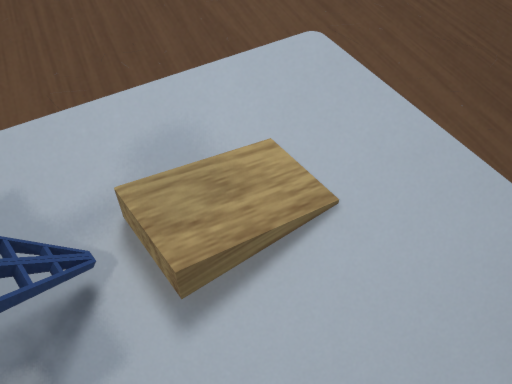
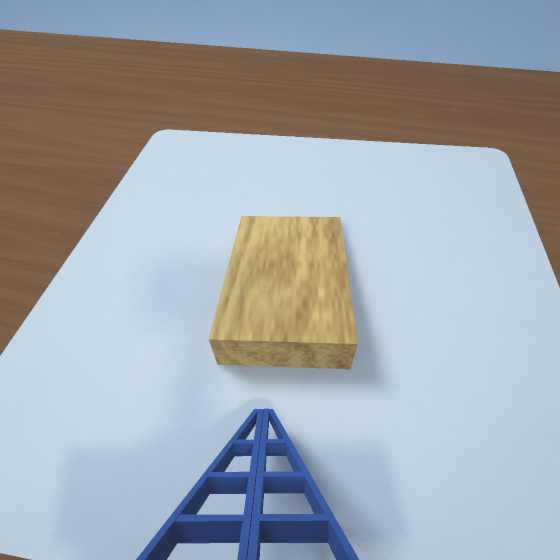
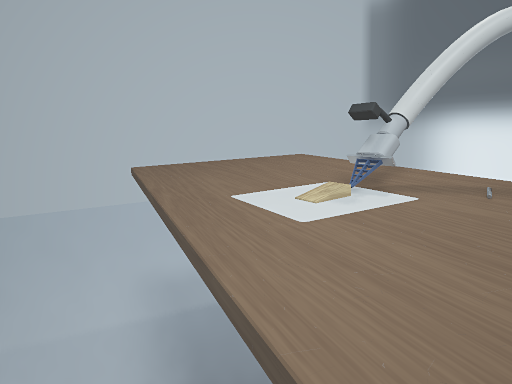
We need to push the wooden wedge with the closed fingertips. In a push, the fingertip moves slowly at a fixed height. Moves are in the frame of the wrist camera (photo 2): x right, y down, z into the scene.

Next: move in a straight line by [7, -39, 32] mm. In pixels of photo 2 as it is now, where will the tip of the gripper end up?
[282, 301]

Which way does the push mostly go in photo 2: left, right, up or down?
up

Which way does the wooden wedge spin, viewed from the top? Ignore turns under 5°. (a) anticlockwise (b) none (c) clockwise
b

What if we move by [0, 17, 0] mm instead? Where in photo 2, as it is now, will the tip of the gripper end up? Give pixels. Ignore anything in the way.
[263, 458]

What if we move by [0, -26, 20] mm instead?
[266, 335]

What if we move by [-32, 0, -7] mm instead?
[171, 422]
